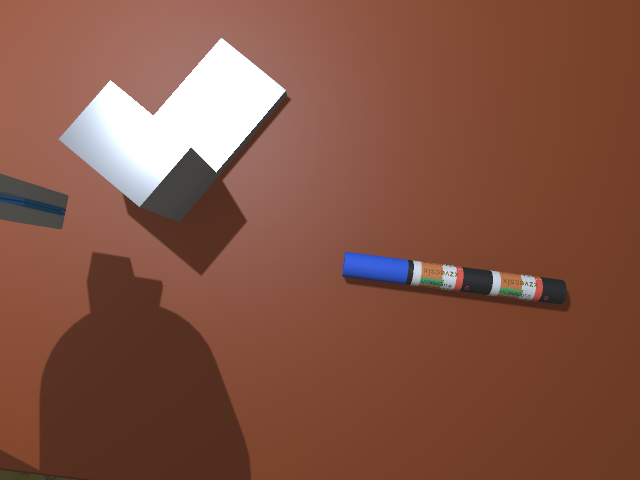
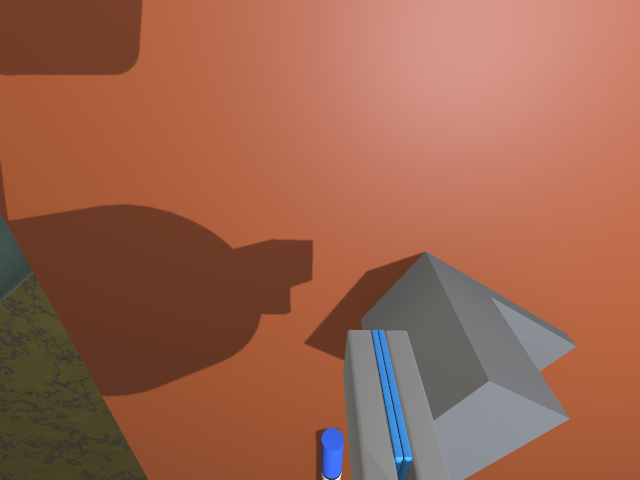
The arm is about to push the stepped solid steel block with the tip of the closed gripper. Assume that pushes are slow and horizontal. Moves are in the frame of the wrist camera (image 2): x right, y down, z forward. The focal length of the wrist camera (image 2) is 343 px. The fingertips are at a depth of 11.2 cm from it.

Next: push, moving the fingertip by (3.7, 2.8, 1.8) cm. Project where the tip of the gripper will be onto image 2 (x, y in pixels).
(462, 411)

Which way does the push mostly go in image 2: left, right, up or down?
right

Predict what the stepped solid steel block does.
It slides along with almost no turn.
